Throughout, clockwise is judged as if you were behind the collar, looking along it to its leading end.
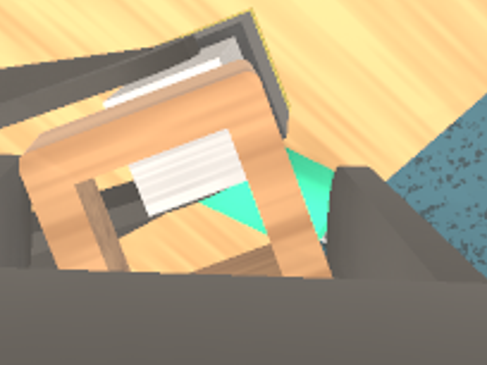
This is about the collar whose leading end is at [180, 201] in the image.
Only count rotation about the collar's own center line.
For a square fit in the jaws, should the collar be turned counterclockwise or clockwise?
Clockwise
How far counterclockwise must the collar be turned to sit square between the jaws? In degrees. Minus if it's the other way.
-22.4
